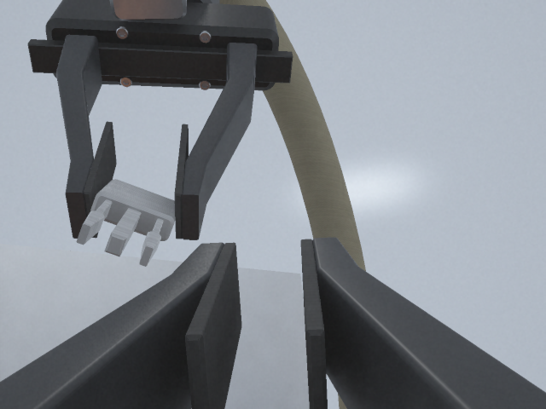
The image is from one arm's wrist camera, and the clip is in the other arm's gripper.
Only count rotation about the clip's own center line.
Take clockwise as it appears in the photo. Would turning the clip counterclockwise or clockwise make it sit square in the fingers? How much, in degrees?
20° counterclockwise
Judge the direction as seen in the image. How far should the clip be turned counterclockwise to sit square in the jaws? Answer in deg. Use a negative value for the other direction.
+20
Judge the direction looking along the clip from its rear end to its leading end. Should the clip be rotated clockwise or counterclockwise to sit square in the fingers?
clockwise
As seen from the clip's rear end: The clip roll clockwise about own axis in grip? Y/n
no
